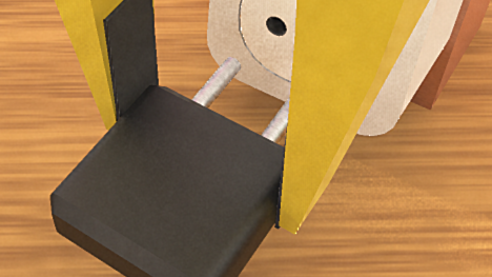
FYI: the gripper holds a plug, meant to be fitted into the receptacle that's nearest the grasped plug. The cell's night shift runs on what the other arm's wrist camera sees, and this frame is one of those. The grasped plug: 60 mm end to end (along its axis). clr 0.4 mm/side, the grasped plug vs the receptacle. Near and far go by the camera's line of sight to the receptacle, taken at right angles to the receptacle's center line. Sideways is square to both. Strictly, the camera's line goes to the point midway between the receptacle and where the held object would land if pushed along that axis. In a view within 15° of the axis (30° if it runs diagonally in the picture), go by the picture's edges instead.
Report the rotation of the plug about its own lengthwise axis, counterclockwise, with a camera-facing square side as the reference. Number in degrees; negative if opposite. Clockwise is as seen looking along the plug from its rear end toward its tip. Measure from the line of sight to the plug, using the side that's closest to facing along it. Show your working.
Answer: Across its tip, its midline runs from (227, 59) to (310, 98)
Square to the camera, that would run from (230, 49) to (305, 108)
So it's rolled about 21° counterclockwise
So: 21

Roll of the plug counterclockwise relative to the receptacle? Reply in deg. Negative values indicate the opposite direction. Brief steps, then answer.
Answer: Across its tip, its midline runs from (227, 59) to (310, 98)
Matched to the receptacle, that would run from (227, 59) to (310, 98)
So it's rolled about 0°
So: 0

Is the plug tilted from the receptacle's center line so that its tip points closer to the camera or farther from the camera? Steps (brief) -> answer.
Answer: If it were straight, the plug would be seen about 47° from end-on
It's seen about 54° from end-on
Its rear end leans 54 - 47 = 7° farther from the camera, so its tip points closer to the camera
So: closer

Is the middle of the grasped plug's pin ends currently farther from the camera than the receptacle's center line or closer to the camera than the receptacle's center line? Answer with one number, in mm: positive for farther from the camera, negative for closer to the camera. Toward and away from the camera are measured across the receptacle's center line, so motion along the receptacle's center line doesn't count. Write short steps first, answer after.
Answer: Tip at (267, 78), receptacle at (310, 40)
Gap along the axis ≈ 15.0 mm
Pushed straight in, it lands at (295, 44)
Its miss has a component of 12.5 px farther from the camera
Scale that way ≈ 2.89 px/mm
Offset = 12.5 / 2.89 = 4.3 mm
So: 4.3
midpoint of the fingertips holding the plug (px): (213, 160)
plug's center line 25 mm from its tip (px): (211, 148)
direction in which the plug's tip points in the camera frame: [0.58, -0.64, 0.50]
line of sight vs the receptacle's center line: 44 deg
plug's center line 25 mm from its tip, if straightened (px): (215, 141)
